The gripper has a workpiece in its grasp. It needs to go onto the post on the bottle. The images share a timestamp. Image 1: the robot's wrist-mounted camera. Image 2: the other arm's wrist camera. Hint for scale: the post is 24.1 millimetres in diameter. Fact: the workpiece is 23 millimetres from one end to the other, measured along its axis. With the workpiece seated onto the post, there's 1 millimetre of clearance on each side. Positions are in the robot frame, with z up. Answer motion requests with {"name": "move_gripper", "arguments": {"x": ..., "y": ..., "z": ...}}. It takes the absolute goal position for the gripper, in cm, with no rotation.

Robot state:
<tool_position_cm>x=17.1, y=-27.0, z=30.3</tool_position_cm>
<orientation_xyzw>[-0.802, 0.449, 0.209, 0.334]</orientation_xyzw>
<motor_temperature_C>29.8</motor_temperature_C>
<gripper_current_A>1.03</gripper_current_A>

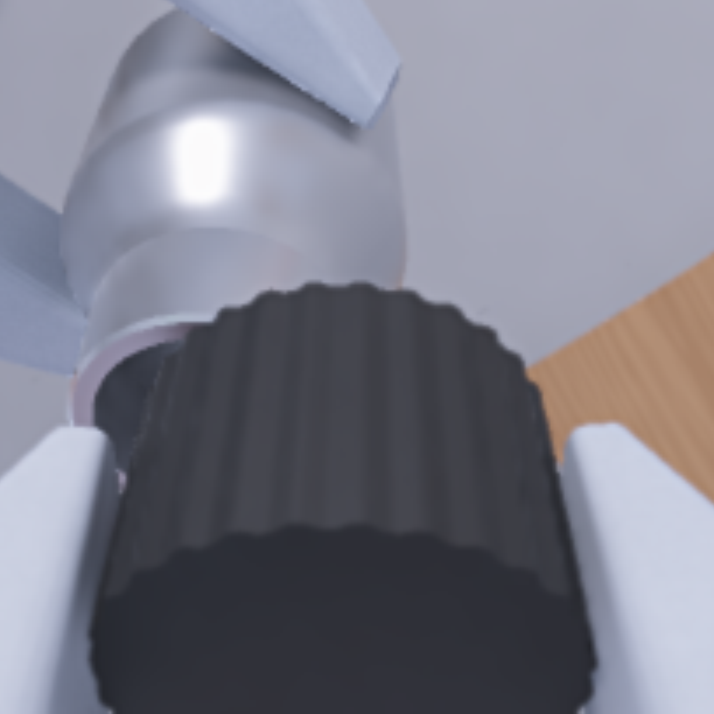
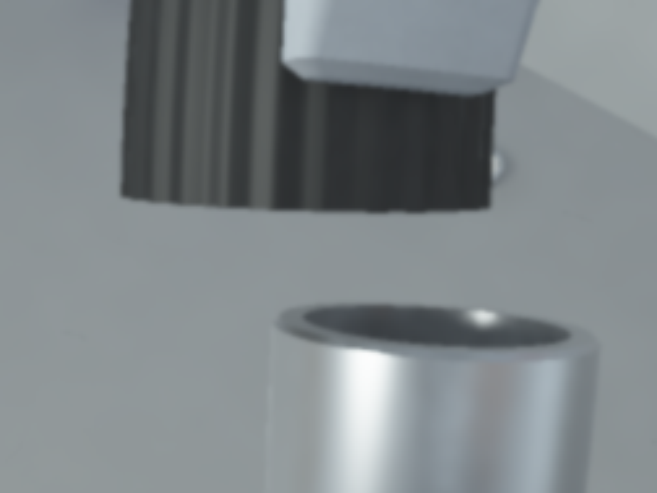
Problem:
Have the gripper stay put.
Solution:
{"name": "move_gripper", "arguments": {"x": 17.1, "y": -27.0, "z": 30.3}}
